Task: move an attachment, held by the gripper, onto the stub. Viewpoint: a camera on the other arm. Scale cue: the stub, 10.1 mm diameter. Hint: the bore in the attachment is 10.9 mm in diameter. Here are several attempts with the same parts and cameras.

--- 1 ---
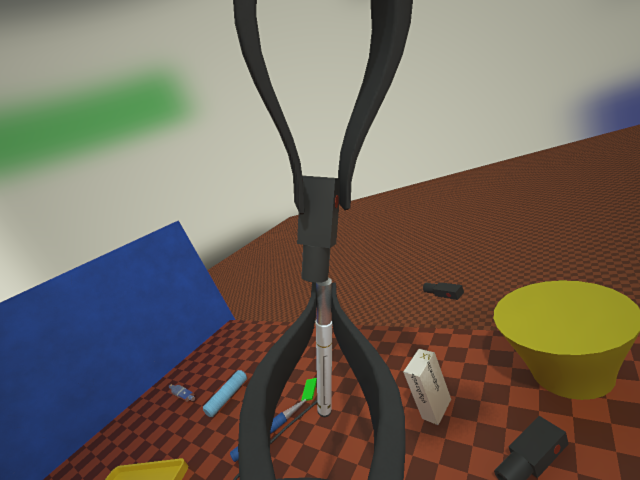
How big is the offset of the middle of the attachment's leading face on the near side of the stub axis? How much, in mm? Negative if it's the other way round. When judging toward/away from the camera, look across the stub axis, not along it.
1.5

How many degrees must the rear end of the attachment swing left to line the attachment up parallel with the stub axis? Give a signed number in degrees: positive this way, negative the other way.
4

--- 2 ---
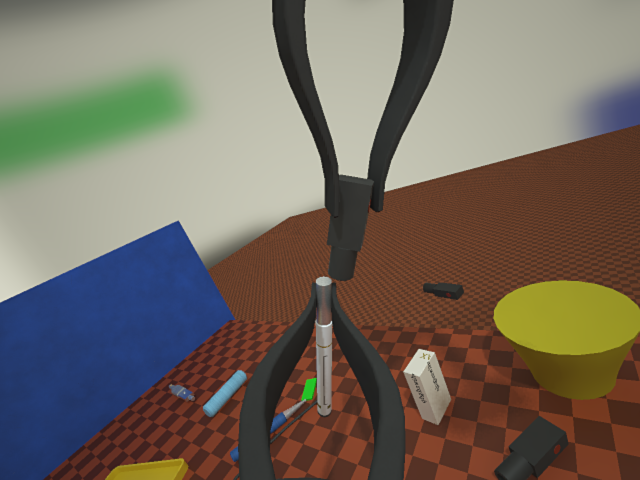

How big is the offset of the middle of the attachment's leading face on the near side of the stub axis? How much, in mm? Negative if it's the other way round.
-5.7

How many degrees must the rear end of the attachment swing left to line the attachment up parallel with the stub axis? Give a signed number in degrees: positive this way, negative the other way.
6

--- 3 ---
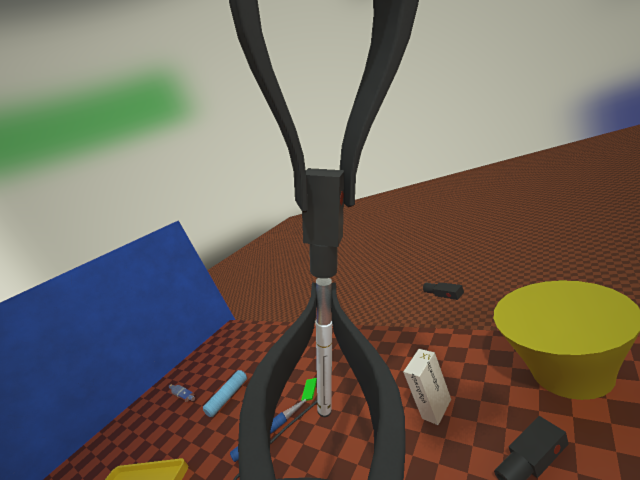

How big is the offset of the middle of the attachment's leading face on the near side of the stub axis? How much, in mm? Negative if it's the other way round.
0.0

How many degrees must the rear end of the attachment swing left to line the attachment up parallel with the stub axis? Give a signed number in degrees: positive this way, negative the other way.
0

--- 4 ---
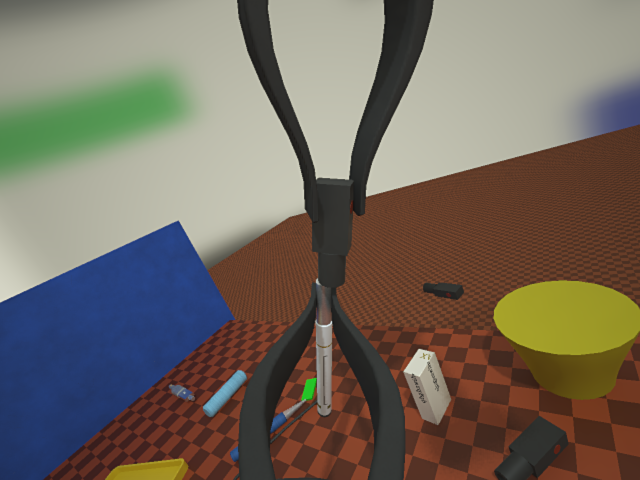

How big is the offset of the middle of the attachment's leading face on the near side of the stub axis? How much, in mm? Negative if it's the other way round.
3.1

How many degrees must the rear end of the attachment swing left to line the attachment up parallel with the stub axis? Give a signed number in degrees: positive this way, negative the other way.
1

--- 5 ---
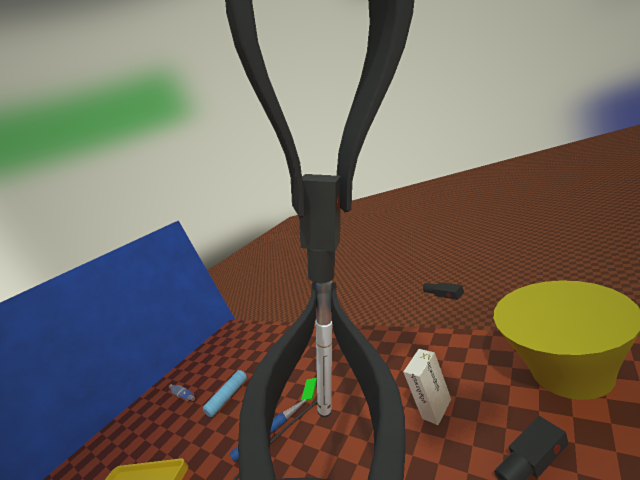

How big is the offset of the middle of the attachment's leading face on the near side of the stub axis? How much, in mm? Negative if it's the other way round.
0.6

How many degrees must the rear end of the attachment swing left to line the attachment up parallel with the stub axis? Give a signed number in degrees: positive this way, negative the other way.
0
